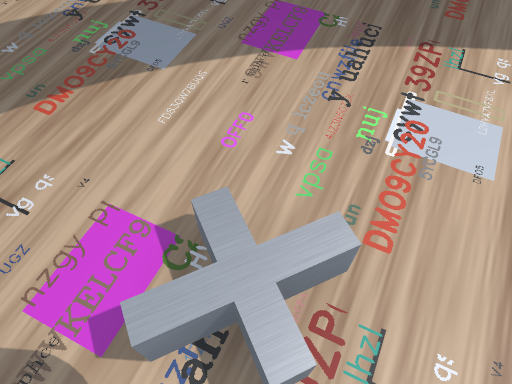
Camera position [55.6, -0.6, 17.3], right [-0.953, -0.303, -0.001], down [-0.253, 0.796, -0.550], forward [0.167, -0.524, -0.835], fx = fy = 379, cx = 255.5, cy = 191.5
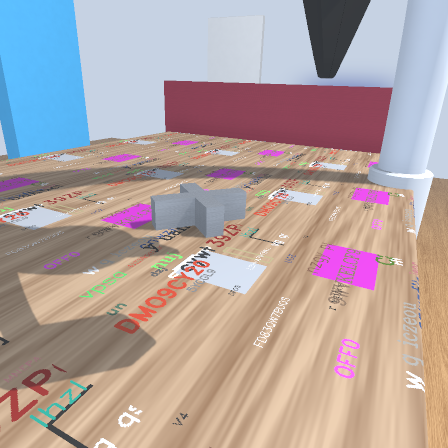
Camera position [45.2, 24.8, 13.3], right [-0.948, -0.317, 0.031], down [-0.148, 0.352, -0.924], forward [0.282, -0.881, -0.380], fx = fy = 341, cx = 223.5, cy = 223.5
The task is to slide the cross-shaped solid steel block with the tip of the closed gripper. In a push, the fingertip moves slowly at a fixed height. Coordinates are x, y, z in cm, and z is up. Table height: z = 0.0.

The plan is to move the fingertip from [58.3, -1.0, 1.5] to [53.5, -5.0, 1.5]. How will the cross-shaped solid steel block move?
It slides, and turns counterclockwise by about 45° (seen from above).
